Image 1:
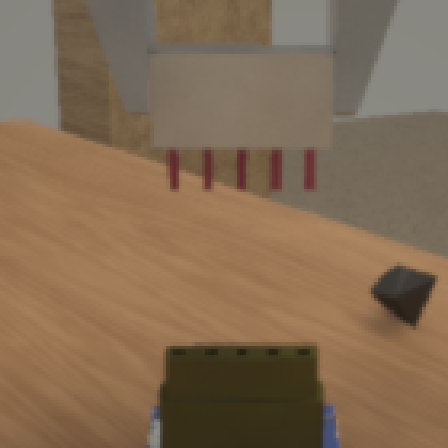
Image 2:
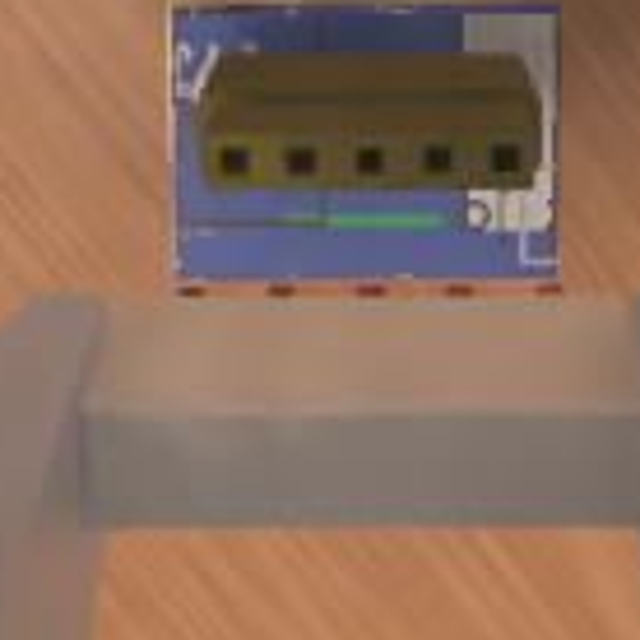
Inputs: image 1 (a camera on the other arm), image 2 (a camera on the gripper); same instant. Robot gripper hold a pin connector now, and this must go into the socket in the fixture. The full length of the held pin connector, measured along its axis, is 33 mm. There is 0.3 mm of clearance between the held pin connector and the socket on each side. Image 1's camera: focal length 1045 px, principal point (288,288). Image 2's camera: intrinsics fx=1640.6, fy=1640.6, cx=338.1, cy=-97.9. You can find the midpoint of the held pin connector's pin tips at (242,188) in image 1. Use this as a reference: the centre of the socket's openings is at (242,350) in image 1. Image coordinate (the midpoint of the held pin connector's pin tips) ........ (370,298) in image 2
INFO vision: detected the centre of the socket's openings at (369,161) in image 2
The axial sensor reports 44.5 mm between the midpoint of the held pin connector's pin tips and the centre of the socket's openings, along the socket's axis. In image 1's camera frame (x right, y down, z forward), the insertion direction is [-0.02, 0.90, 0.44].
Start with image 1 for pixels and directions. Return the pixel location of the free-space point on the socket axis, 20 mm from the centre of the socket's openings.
(242,280)
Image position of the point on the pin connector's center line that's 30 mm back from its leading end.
(242,63)
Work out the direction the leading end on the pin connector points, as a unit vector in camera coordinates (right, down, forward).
[-0.02, 0.90, 0.44]
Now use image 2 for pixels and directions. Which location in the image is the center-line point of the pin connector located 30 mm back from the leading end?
(371,448)
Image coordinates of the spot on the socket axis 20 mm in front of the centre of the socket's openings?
(369,214)
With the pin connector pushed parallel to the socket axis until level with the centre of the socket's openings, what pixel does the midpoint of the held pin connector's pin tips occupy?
(369,161)
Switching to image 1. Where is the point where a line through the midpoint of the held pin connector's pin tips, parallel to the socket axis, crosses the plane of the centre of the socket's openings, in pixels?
(242,350)
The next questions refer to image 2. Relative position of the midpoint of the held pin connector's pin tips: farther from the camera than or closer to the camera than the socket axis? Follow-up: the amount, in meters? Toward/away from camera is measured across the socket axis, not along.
0.0000 m
